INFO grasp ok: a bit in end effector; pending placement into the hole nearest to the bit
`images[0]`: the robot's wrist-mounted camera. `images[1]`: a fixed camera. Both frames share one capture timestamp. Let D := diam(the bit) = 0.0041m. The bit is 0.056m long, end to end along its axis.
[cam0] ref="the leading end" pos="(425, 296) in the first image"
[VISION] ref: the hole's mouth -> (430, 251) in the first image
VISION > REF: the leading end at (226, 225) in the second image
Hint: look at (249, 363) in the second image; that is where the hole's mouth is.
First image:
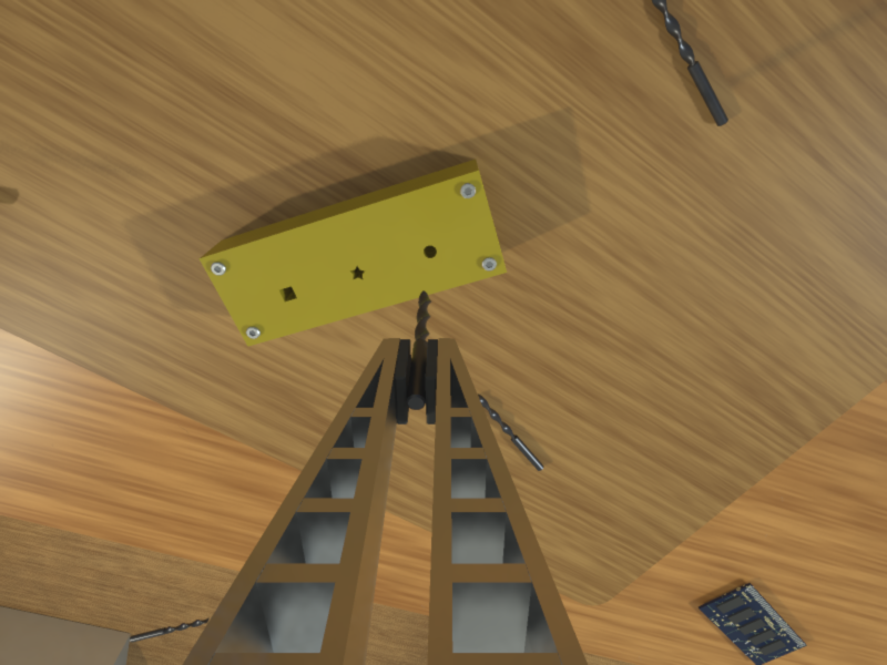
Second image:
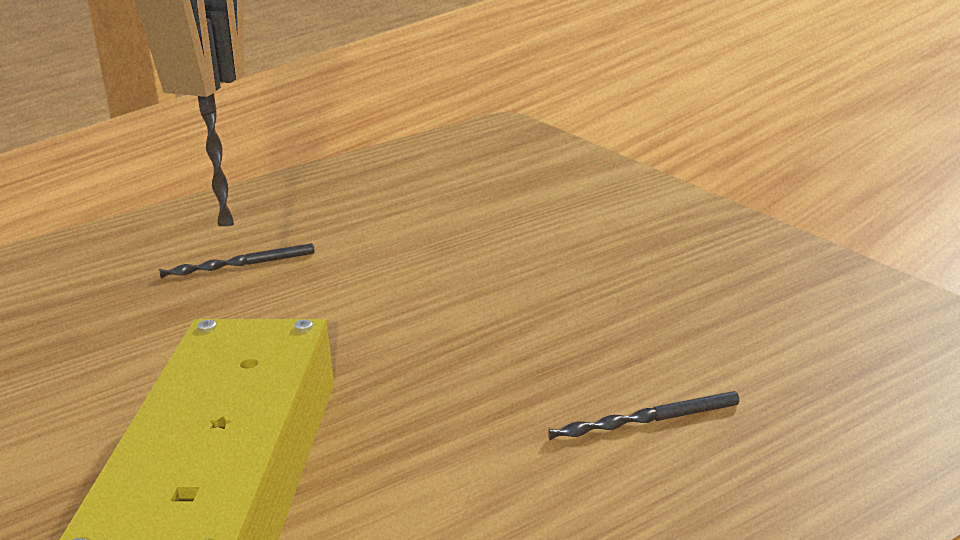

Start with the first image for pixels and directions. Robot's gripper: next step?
It's lined up and straight, so slide it straight in.
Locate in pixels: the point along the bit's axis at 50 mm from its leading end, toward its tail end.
(417, 388)
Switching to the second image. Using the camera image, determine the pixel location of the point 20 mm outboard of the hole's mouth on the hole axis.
(239, 299)
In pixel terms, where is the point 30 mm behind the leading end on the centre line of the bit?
(208, 114)
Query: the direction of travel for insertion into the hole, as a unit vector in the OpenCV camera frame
[0.05, 0.89, 0.44]
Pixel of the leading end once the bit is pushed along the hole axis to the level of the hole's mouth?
(247, 363)
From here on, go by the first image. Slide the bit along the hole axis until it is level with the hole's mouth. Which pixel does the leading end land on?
(429, 250)
